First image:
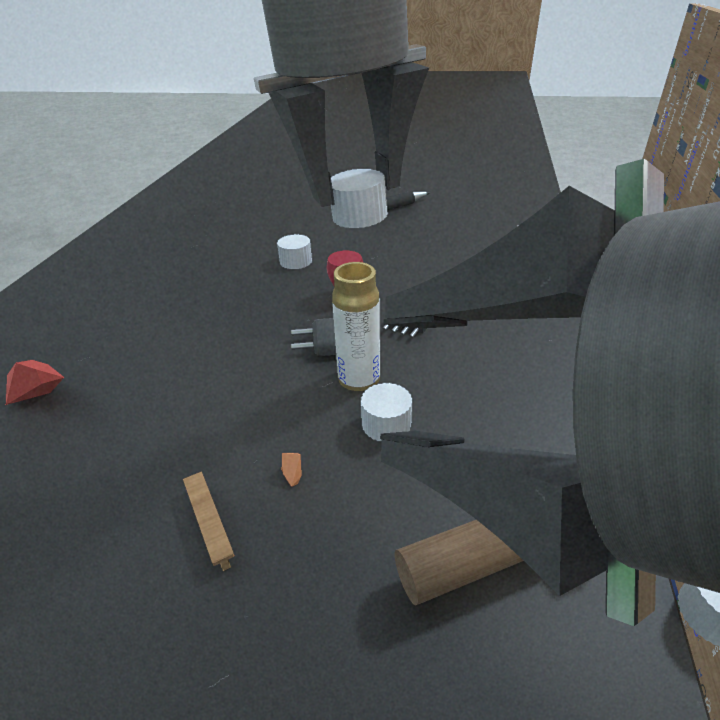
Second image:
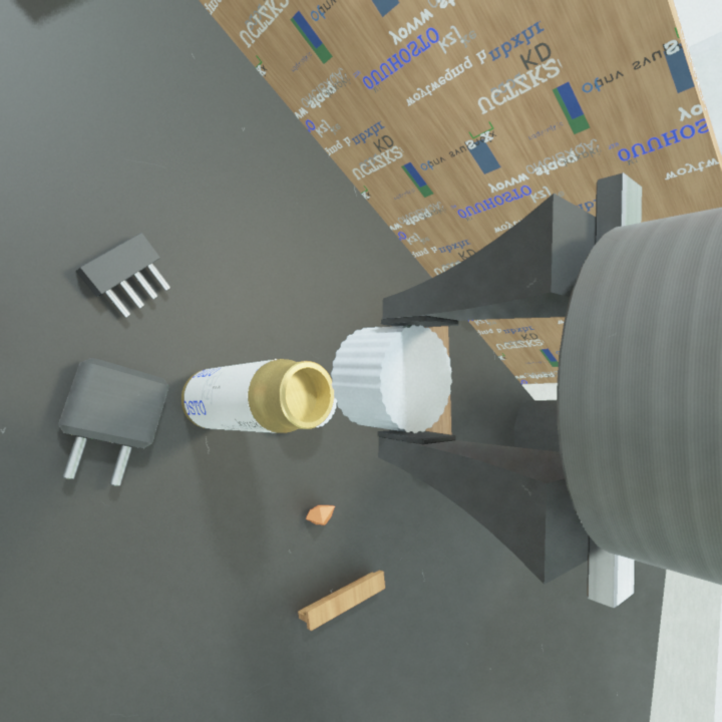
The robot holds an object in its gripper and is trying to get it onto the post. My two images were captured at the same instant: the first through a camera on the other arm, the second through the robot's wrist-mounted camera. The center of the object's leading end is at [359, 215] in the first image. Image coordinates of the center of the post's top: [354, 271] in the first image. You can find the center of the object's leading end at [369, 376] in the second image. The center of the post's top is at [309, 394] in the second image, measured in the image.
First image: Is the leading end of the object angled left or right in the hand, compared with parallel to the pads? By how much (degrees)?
0.0 deg
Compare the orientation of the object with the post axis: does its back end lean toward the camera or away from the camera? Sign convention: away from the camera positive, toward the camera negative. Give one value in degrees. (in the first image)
-1.5
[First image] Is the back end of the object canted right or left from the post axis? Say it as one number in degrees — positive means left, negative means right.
4.4
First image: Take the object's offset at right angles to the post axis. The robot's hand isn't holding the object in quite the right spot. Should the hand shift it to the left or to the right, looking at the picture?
It should shift it to the left.
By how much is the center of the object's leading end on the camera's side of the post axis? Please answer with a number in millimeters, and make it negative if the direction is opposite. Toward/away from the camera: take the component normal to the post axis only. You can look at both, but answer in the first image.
-2.9
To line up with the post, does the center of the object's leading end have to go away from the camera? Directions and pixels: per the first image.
No
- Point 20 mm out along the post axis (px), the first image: [353, 242]
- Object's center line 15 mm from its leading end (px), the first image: [357, 191]
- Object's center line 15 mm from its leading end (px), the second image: [401, 378]
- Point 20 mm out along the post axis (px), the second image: [341, 393]
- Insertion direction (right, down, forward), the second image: [-0.67, 0.07, 0.74]
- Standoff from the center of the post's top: 35.8 mm
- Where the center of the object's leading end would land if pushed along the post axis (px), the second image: [306, 381]
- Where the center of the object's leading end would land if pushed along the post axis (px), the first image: [361, 269]
